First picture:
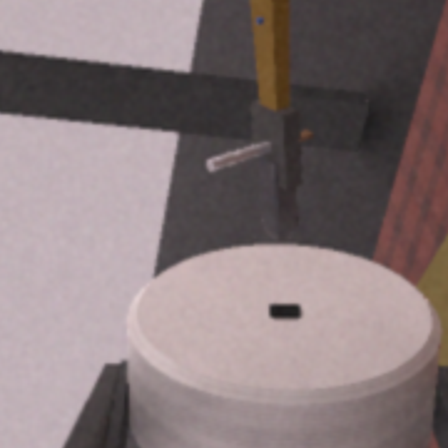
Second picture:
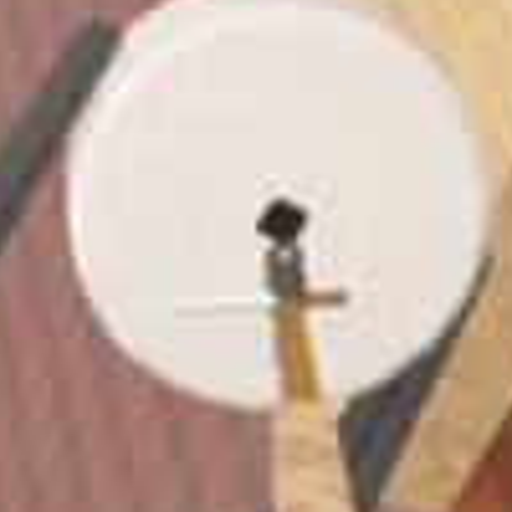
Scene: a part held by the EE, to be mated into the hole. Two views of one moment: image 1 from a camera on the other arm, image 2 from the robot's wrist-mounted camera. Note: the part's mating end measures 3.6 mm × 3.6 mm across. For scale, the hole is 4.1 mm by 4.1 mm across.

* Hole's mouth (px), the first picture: (285, 311)
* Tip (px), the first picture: (280, 237)
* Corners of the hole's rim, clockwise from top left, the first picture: (268, 303), (300, 303), (301, 319), (270, 318)
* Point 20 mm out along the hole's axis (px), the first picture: (290, 170)
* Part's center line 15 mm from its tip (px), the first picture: (275, 126)
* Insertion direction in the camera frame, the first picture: [-0.01, 0.90, 0.44]
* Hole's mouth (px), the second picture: (282, 222)
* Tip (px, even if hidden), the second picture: (283, 258)
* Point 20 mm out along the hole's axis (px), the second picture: (304, 292)
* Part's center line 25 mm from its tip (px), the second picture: (292, 346)
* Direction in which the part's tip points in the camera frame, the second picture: [-0.01, -0.29, 0.96]
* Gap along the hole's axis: 11.0 mm
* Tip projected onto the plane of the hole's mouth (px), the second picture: (272, 220)
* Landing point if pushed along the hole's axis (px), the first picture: (278, 312)
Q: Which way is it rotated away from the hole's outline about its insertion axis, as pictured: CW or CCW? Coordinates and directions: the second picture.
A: CCW
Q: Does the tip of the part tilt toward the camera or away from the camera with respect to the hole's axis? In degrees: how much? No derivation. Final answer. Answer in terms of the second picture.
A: 3° away
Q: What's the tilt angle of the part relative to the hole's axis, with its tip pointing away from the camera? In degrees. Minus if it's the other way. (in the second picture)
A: 3
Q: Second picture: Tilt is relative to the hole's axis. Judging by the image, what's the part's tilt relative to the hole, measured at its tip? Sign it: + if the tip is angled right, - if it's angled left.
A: 3°
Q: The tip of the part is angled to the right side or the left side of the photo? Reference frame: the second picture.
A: It is angled to the right side.
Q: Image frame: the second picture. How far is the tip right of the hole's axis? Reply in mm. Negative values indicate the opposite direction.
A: -0.9
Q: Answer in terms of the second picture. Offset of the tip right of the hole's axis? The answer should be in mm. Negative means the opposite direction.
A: -0.9
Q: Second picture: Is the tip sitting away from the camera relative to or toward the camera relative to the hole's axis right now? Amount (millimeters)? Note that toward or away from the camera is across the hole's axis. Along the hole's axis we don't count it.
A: 0.5 mm toward
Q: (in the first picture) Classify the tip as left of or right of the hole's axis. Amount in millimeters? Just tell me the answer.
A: 0.9 mm left
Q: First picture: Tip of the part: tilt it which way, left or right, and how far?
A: 4° to the left
